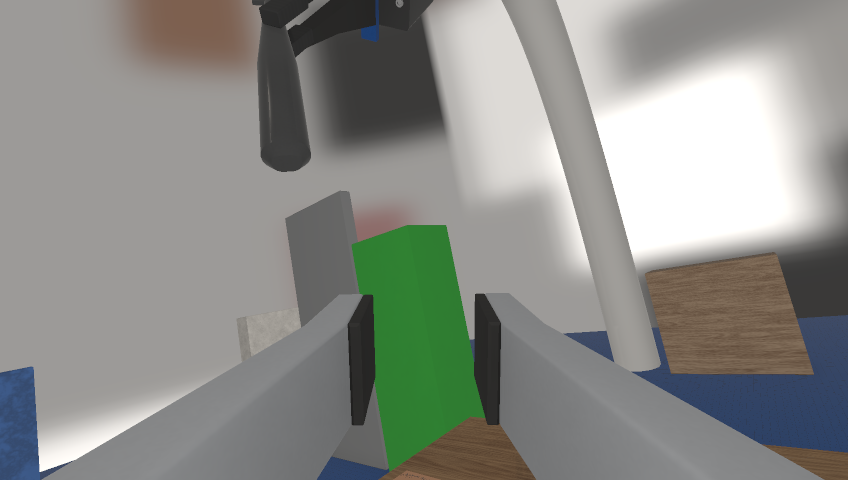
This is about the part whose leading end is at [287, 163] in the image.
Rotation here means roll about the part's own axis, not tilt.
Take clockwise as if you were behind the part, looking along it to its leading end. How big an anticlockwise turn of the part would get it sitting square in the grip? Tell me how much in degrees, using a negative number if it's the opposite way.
-6.3

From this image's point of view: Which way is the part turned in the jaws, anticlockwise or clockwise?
Clockwise

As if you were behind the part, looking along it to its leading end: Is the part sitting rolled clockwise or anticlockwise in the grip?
Anticlockwise
